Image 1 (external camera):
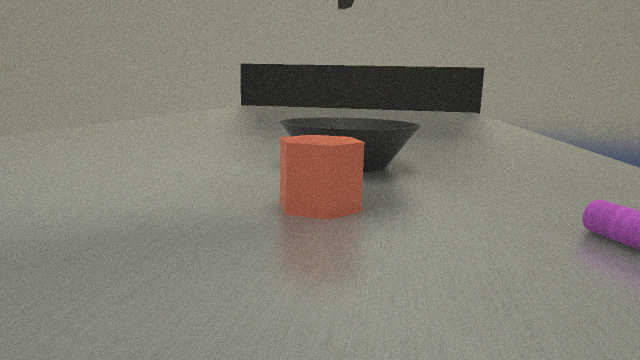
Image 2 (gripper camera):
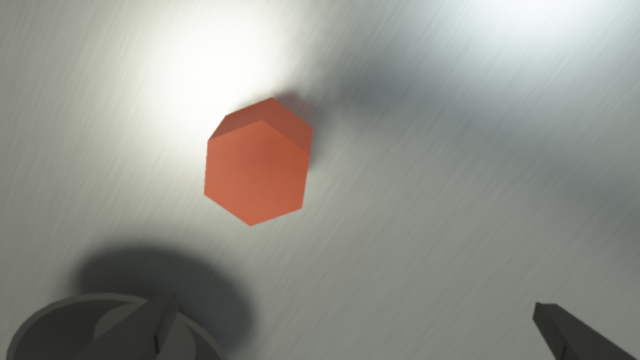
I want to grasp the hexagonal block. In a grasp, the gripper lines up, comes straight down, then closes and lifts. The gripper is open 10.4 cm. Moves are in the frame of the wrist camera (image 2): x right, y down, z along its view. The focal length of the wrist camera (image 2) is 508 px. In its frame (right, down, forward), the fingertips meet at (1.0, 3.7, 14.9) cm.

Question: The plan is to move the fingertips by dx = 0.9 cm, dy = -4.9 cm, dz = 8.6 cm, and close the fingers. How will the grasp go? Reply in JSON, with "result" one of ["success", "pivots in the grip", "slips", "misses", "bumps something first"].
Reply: {"result": "bumps something first"}

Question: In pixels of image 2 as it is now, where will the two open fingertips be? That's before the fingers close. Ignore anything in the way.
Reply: (249, 151) and (474, 156)
